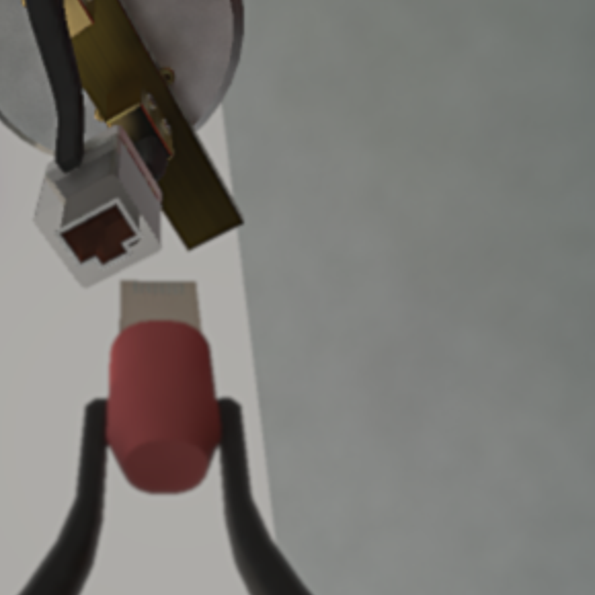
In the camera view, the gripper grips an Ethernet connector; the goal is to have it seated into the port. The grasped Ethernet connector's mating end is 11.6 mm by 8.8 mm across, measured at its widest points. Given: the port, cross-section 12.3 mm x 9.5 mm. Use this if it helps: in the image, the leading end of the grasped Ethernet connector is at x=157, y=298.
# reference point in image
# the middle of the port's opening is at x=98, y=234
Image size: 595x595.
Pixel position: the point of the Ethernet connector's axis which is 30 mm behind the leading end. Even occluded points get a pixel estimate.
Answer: x=163, y=425
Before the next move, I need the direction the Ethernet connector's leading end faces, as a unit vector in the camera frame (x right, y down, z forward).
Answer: [-0.04, -0.67, 0.74]
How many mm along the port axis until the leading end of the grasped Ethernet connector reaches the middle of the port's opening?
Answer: 26.7 mm
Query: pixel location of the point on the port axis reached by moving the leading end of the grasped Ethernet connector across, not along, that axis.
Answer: x=88, y=317
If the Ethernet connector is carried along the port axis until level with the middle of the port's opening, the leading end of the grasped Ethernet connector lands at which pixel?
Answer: x=157, y=216
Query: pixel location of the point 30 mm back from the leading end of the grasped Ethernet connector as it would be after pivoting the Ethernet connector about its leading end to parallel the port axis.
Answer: x=157, y=427
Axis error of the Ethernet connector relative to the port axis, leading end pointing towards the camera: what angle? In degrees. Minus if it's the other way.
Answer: -1
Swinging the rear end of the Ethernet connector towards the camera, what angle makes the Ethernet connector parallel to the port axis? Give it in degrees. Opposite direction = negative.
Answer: -1
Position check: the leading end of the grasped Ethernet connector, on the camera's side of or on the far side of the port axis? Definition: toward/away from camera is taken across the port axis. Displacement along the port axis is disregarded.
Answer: Camera's side
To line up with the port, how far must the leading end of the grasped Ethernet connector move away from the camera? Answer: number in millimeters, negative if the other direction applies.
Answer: 4.4
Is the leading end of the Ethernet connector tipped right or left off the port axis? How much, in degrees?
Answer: Left, 1 deg
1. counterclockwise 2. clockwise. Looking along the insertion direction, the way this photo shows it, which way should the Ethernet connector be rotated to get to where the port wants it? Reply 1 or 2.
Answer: 1
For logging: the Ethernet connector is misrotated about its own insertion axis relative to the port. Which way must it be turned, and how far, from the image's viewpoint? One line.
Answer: counterclockwise 31 degrees
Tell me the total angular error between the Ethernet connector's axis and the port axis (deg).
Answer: 2 deg
